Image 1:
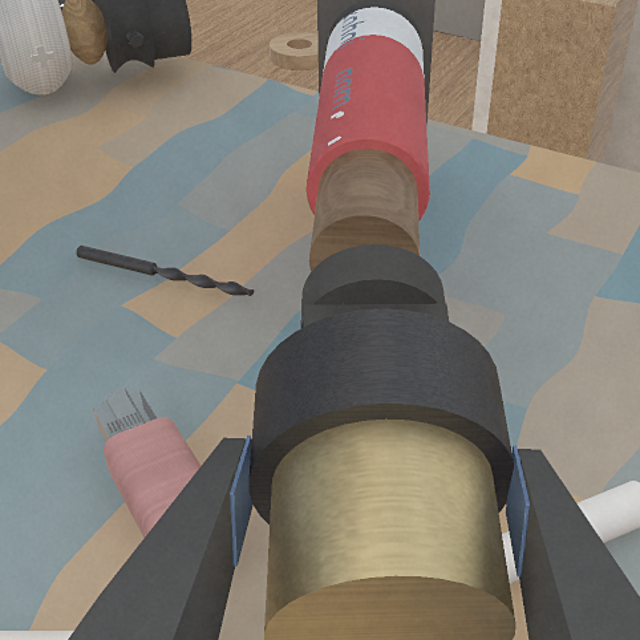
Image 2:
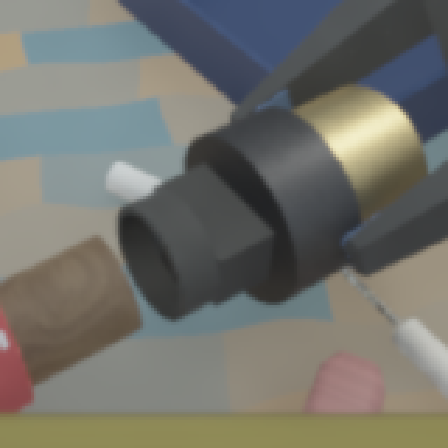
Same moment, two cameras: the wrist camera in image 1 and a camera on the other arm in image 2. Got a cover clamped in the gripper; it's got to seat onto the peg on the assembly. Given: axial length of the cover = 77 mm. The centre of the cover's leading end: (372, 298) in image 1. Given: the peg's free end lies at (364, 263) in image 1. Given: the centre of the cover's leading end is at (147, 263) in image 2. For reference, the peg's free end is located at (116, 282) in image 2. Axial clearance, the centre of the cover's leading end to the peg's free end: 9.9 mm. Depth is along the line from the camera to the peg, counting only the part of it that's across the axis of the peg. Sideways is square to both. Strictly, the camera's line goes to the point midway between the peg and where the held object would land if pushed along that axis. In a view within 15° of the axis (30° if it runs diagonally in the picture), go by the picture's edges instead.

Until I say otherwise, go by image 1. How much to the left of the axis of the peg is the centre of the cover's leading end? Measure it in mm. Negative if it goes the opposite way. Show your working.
Leading end at (372, 298), peg at (364, 263)
Gap along the axis ≈ 9.9 mm
Pushed straight on, it lands at (373, 271)
Its miss has a component of 9.5 px to the right
Scale that way ≈ 4.51 px/mm
Offset = 9.5 / 4.51 = 2.1 mm
Final answer: -2.1

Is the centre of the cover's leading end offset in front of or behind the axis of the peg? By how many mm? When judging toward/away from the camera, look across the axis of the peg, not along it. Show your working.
Image 1: leading end at (372, 298), peg at (364, 263)
Image 2: leading end at (147, 263), peg at (116, 282)
Let g be the gap along the axis, d the offset away from image 1's camera, and s the offset to the right in image 1
s ≈ 2.1 mm
In image 1 it looks 7.4 mm out along the axis: 0.58 g + 0.82 d - 0.01 s = 7.4
In image 2 it looks 9.0 mm out along the axis: 0.97 g - 0.19 d - 0.13 s = 9.0
Solving: g = 10.0 mm, d = 2.0 mm
Final answer: behind, 2.0 mm

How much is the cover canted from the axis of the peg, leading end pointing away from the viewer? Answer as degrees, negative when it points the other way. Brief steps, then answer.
If it were straight, the cover would be seen about 38° from end-on
It's seen about 43° from end-on
Its back end leans 43 - 38 = 5° away from the viewer, so its leading end points toward the viewer
Final answer: -5
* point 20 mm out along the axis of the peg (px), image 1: (361, 320)
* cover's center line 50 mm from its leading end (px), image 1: (382, 493)
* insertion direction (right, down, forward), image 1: [0.01, -0.66, 0.75]
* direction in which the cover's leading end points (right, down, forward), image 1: [-0.04, -0.73, 0.68]
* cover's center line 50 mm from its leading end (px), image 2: (301, 186)
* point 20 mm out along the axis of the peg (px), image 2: (186, 246)
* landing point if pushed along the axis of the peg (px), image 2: (112, 281)
